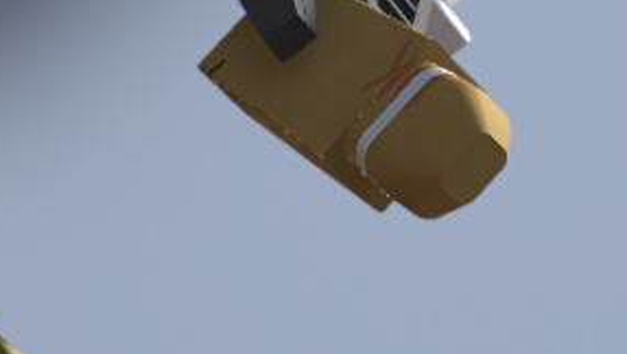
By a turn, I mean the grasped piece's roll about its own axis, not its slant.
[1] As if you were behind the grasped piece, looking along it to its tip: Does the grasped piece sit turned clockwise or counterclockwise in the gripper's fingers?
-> clockwise
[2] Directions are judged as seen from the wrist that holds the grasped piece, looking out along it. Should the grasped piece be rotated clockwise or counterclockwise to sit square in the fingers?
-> counterclockwise
